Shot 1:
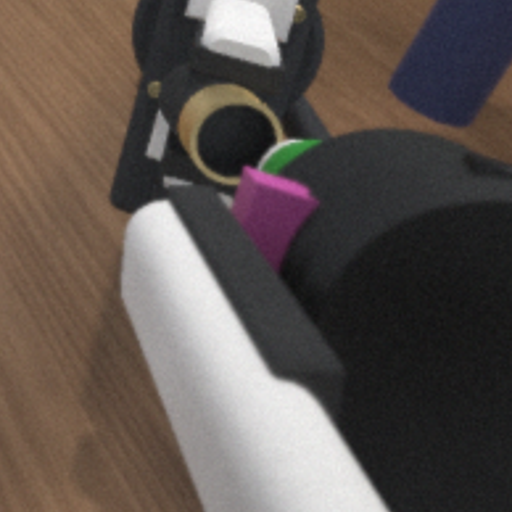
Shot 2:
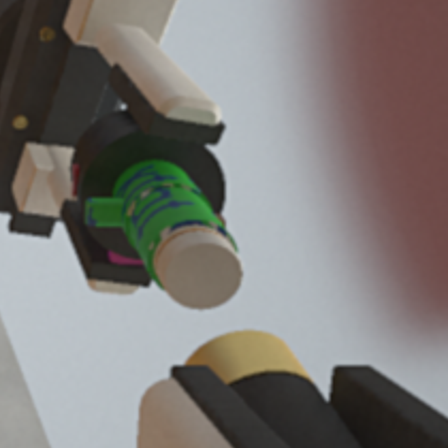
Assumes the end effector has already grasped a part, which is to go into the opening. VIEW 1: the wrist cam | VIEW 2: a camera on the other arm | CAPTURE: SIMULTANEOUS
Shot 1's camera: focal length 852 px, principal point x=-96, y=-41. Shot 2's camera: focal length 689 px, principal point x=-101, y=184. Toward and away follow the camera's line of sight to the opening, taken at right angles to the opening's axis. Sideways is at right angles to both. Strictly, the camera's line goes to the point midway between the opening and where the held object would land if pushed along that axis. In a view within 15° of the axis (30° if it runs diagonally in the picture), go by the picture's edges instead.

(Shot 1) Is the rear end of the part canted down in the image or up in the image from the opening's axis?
Up
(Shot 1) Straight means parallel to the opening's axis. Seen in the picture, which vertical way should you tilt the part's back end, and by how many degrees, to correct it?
Down, 10°
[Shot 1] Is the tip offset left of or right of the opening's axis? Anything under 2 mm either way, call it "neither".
Right
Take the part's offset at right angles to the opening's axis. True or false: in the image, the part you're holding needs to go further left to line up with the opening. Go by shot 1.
True
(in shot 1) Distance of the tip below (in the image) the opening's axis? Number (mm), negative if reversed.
-1.2
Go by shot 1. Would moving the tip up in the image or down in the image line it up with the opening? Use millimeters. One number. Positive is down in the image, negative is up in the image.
1.2
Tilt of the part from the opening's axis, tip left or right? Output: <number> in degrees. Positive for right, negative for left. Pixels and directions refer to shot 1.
8
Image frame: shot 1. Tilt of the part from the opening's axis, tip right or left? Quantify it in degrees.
Right, 8°
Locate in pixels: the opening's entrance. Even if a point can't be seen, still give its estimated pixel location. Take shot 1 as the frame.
x=236, y=141
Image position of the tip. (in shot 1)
x=300, y=180
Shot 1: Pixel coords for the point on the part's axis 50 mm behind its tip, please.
x=404, y=282
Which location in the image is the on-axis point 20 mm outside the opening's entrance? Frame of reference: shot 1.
x=272, y=182
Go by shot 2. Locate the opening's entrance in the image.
x=235, y=372
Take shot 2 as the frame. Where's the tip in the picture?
x=203, y=277
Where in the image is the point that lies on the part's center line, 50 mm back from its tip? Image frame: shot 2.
x=148, y=192
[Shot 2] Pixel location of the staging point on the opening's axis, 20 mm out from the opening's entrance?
x=191, y=297
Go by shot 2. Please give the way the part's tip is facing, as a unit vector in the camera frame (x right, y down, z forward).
[-0.13, 0.32, -0.94]
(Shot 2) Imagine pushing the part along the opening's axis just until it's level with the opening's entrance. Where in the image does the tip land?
x=253, y=355
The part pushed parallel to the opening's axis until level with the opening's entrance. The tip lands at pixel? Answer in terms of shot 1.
x=257, y=136
